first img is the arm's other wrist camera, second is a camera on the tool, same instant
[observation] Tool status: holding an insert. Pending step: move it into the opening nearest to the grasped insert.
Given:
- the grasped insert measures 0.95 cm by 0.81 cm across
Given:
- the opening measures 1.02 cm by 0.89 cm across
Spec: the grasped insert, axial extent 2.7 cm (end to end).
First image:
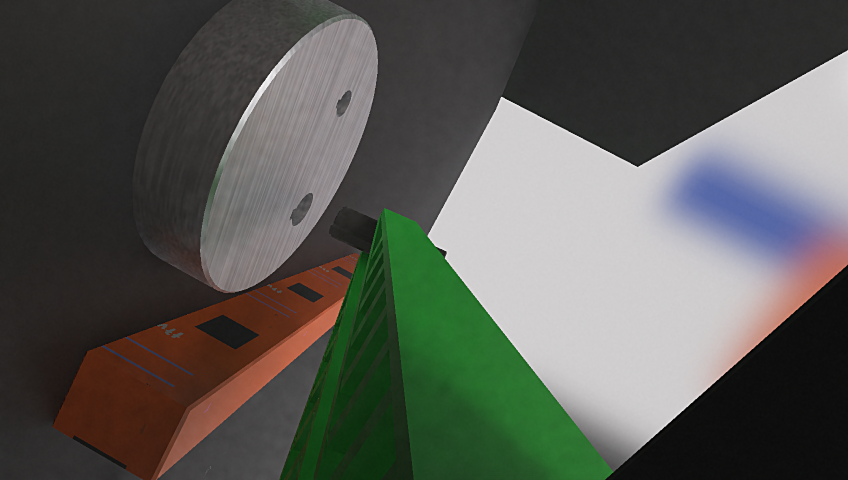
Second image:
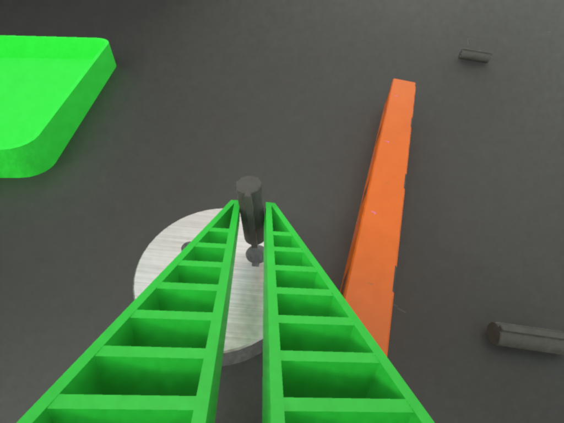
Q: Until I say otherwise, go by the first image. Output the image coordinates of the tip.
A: (338, 221)
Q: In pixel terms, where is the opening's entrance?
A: (302, 209)
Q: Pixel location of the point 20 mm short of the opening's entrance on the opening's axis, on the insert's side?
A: (376, 249)
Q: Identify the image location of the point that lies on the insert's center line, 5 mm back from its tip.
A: (357, 230)
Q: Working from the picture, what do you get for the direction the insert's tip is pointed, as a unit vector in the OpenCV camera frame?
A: [-0.91, -0.41, 0.07]
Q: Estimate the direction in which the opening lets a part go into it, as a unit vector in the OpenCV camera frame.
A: [-0.88, -0.47, 0.04]
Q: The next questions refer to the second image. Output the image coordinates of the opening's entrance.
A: (257, 254)
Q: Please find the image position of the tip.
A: (255, 236)
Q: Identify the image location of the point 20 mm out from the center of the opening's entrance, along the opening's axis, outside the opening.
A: (257, 220)
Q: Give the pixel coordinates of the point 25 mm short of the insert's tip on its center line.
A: (249, 187)
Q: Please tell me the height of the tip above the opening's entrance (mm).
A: 8.6 mm
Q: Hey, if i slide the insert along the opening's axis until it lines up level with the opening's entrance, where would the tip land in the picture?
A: (255, 250)
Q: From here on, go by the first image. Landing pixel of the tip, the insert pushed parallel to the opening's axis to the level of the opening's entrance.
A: (307, 204)
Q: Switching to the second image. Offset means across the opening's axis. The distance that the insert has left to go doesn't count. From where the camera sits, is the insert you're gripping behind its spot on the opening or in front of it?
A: Behind
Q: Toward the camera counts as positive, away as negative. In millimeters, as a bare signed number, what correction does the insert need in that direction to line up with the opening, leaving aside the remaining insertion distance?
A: 1.8
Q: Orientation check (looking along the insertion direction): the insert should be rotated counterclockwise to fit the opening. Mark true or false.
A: False
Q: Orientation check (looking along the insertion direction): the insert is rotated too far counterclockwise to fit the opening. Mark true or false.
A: True
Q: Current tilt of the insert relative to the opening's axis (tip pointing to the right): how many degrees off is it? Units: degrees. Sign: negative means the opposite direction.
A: 4
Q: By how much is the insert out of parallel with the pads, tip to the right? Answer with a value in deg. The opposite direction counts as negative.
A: 7
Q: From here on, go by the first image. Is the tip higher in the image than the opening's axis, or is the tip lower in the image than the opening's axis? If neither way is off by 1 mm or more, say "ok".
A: Higher
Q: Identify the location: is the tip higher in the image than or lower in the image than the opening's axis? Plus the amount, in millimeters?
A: Higher, 1.5 mm
